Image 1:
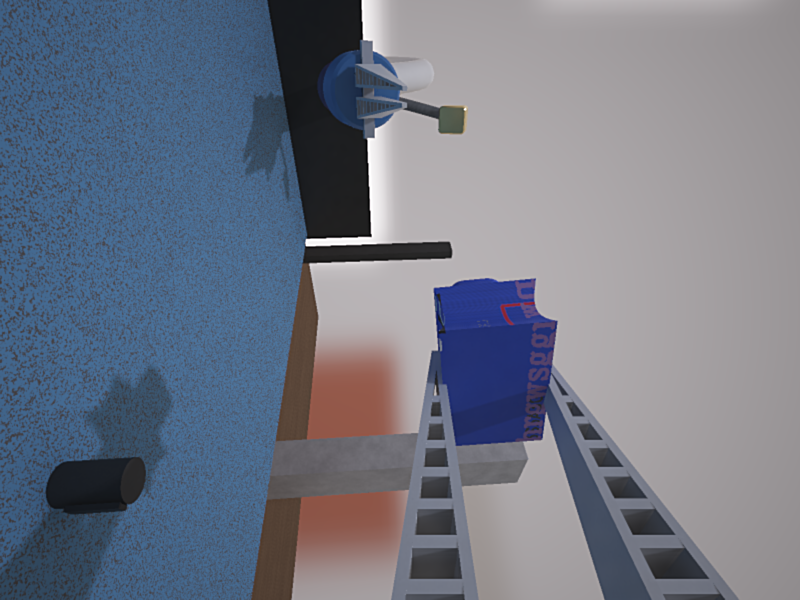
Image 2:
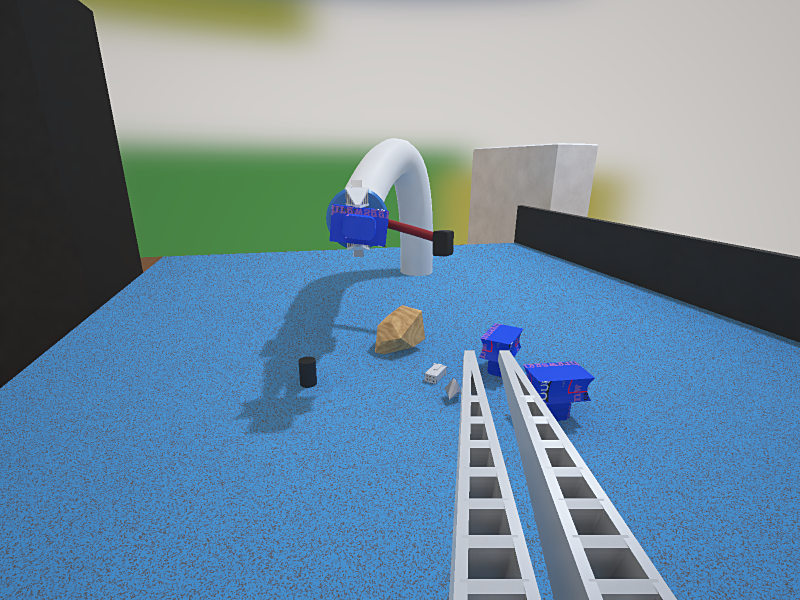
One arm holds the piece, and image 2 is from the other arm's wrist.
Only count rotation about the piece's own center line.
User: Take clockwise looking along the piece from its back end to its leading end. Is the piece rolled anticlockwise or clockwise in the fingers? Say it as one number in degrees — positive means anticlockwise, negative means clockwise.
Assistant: 6
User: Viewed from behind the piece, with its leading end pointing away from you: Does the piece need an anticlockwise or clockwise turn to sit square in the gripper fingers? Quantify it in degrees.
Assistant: 6° clockwise
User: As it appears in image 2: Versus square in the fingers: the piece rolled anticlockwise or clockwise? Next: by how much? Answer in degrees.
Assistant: 6° clockwise
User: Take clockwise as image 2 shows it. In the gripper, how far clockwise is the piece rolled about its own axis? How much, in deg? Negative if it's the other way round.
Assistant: 6
